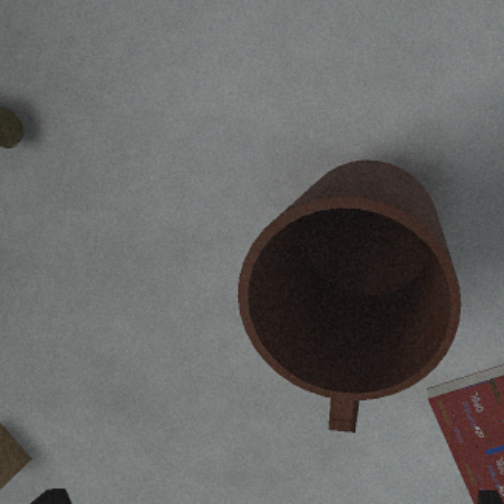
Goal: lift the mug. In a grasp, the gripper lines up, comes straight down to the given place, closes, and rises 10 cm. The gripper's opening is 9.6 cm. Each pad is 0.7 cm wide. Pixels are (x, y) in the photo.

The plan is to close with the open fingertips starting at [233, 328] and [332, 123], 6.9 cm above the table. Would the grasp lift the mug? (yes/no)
no
